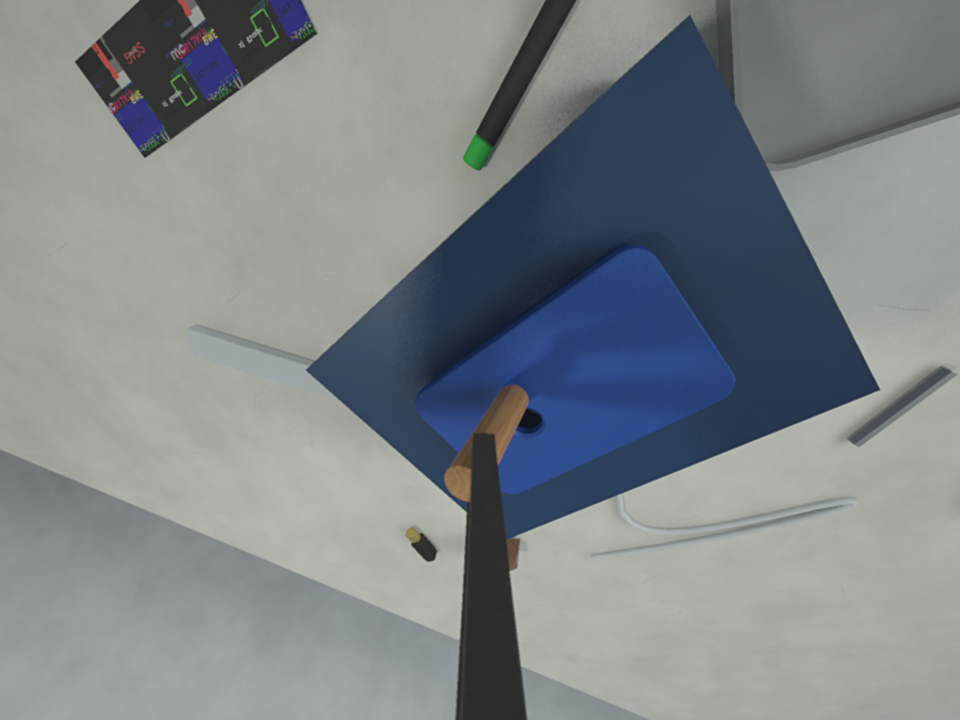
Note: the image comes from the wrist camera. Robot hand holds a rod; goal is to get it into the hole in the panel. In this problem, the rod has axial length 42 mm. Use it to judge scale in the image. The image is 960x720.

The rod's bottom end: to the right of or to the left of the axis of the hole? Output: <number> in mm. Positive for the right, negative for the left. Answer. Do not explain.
-5.0
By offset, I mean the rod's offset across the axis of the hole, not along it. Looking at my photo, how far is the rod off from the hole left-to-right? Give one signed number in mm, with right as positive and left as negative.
-5.0 mm
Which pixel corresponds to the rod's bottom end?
(513, 398)
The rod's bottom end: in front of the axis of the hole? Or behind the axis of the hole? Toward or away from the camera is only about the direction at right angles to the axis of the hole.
In front
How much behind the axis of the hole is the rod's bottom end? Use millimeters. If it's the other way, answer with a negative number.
-12.7
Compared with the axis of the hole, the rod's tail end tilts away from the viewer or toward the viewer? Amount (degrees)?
Toward, 5°
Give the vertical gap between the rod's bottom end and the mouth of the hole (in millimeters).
3.9 mm
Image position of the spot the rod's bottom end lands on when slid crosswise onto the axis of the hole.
(525, 430)
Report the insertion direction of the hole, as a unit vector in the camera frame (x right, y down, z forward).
[0.15, -0.49, 0.86]
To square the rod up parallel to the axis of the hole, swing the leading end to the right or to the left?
Left
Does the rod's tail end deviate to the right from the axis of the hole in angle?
No
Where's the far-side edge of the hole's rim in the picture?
(524, 435)
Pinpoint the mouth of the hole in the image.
(526, 423)
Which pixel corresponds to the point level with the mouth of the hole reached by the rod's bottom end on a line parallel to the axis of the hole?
(514, 391)
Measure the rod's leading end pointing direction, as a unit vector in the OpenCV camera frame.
[0.35, -0.38, 0.86]
